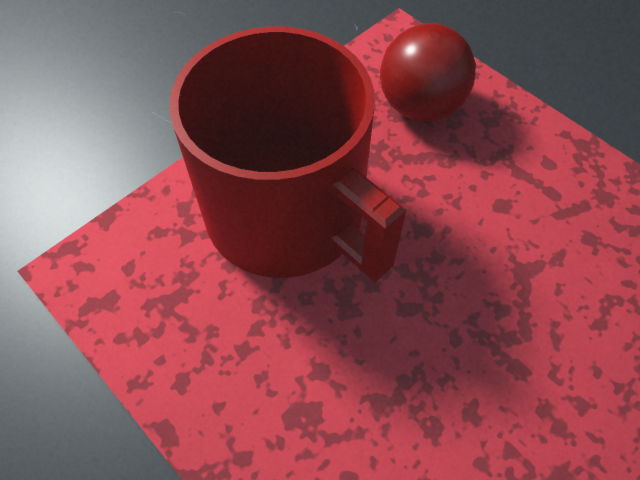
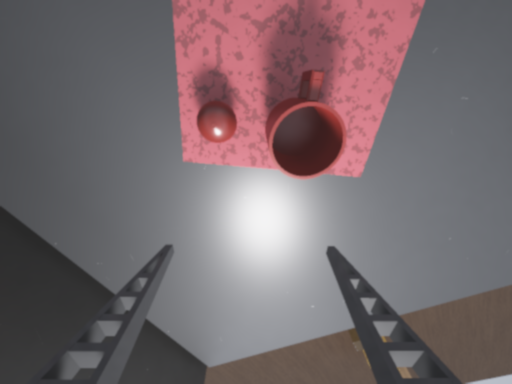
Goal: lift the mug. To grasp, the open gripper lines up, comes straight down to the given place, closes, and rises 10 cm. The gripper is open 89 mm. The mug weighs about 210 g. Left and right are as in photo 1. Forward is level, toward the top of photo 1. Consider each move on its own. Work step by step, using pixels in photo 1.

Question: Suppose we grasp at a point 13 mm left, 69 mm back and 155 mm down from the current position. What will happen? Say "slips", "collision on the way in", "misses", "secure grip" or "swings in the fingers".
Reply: Open fingertips: [210, 218] and [350, 98]
Their height above the table: 50 mm
Way in: clear.
The fingers overlap it by 30 mm from their tips.
Width at the pads: 80 mm
Once gripped, the pads press on it head-on.
Weight: about 210 g
Center of mass: [288, 174], 0 mm horizontally from the middle of where it's gripped
The pads can hold that.
Answer: secure grip

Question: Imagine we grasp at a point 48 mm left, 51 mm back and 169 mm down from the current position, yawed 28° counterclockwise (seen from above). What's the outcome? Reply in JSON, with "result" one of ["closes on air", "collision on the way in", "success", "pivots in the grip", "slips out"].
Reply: Open fingertips: [179, 219] and [242, 76]
Their height above the table: 36 mm
Way in: clear.
The fingers overlap it by 44 mm from their tips.
They meet a corner or a slope.
That's too steep for friction to hold.
Answer: {"result": "slips out"}
